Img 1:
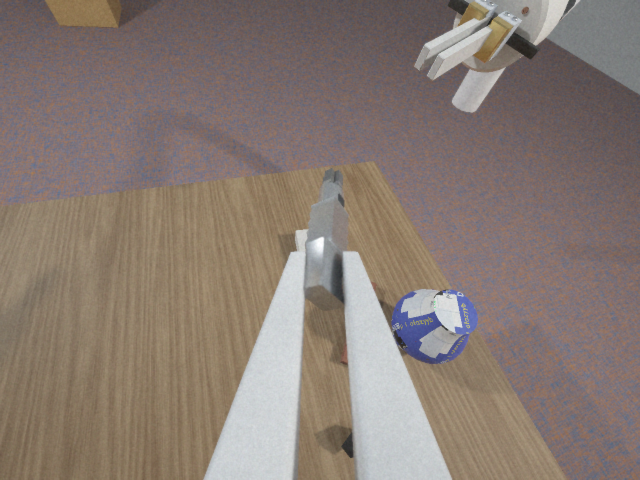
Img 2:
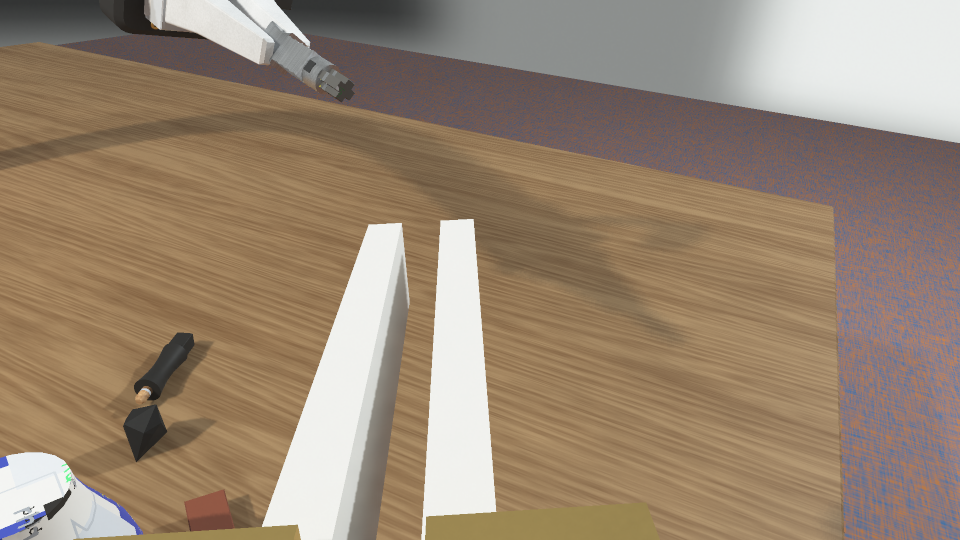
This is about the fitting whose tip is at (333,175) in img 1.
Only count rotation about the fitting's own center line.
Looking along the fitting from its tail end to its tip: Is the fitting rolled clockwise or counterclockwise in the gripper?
Counterclockwise

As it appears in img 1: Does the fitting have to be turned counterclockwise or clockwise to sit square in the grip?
Clockwise

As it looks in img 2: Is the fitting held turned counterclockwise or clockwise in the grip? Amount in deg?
Clockwise, 31.7°

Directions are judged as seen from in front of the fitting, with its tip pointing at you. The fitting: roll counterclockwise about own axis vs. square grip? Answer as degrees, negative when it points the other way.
-31.7
